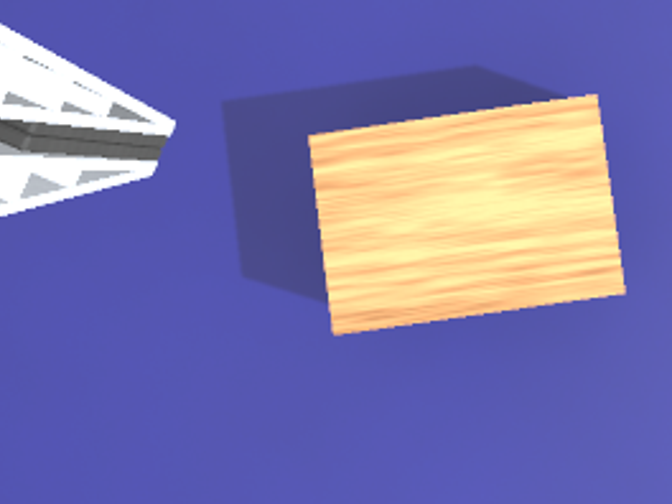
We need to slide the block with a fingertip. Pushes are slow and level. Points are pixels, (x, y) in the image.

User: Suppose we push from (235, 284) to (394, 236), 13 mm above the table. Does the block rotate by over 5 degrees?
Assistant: No.
